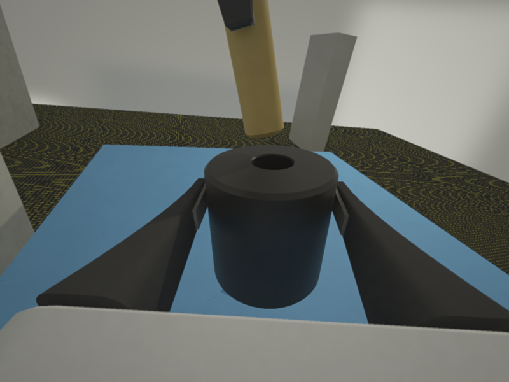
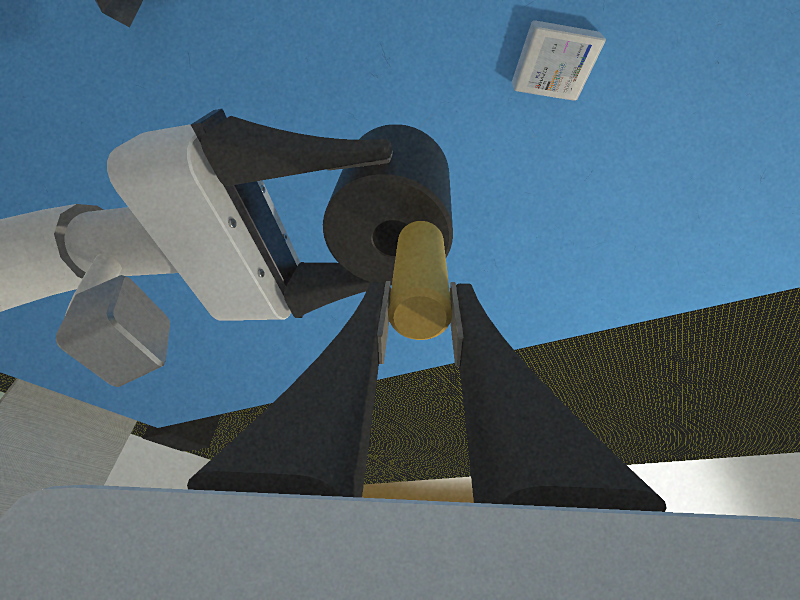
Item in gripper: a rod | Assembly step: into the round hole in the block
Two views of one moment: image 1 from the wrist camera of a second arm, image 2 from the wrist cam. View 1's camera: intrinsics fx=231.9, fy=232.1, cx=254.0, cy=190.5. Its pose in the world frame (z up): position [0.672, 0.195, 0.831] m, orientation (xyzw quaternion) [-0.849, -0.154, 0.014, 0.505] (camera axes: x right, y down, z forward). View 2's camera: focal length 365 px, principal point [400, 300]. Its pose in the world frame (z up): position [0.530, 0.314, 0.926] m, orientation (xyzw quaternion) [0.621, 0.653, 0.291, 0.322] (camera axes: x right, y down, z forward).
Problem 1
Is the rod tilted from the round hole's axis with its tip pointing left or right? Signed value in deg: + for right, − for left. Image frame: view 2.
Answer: 0
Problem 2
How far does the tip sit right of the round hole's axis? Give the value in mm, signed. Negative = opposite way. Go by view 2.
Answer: +13.1
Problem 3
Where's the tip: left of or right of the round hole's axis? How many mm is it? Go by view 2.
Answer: right, 13.1 mm
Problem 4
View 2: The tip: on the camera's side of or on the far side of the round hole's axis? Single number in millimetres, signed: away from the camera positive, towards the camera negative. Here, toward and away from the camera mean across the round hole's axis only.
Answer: -8.0
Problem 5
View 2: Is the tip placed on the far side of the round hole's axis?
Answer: no
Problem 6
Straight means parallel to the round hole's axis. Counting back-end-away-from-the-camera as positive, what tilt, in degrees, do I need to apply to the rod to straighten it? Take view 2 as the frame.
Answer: 11 degrees
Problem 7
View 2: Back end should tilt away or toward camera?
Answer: away
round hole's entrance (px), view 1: [272, 161]
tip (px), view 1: [265, 133]
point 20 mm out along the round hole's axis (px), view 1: [274, 121]
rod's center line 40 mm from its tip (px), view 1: [251, 50]
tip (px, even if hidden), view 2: [420, 240]
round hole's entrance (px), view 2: [393, 239]
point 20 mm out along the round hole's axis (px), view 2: [390, 264]
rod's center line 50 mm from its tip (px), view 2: [420, 298]
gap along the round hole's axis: 10.3 mm
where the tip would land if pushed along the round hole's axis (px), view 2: [421, 228]
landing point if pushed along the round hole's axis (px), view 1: [264, 151]
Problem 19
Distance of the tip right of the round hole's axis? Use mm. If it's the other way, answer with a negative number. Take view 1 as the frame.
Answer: -4.5
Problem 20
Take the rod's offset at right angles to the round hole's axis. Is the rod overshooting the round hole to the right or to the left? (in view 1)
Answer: left
